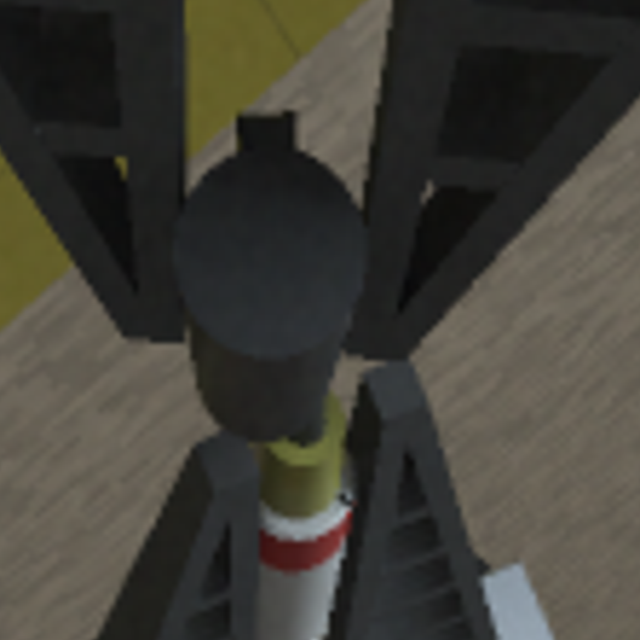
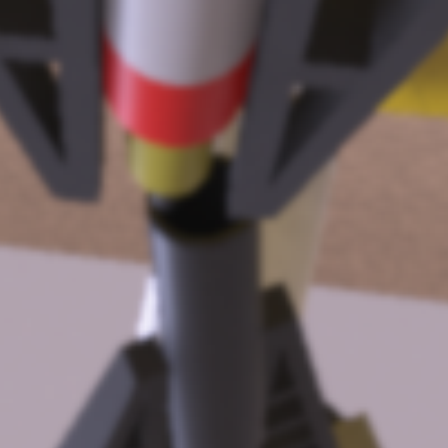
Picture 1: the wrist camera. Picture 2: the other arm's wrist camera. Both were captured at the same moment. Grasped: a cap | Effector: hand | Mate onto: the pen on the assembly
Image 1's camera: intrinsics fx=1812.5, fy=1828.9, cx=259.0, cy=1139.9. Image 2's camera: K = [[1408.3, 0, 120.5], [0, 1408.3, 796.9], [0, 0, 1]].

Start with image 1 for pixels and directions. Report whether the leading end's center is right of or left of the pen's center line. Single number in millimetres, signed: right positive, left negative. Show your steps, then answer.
Leading end at (263, 369), pen at (308, 382)
Gap along the axis ≈ 3.0 mm
Pushed straight on, it lands at (262, 383)
Its miss has a component of 46.4 px left
Scale that way ≈ 10.72 px/mm
Offset = 46.4 / 10.72 = 4.3 mm
Final answer: -4.3
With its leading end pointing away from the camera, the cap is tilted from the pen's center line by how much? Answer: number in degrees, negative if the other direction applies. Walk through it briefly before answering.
Leading end at (263, 369)
50 mm back along its center line: (270, 253)
If it were straight, that would be at (287, 27)
The difference has a component of 210.5 px closer to the camera
At about 15.49 px/mm, that's 210.5 / 15.49 = 13.6 mm
Its rear end leans asin(13.6 / 50) = 16° that way, so its leading end points farther from the camera
Final answer: 16
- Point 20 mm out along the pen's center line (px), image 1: (322, 278)
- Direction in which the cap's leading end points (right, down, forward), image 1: [-0.01, -0.26, 0.97]
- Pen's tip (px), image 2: (165, 196)
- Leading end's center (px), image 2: (203, 197)
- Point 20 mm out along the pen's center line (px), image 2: (158, 271)
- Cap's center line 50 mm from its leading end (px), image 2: (217, 438)
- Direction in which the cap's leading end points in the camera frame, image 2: [-0.10, -0.28, -0.96]
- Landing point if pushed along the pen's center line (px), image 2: (205, 184)
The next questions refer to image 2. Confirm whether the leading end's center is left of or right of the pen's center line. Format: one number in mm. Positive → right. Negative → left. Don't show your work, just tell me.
4.0
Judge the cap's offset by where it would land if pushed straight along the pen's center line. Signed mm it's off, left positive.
-4.0 mm
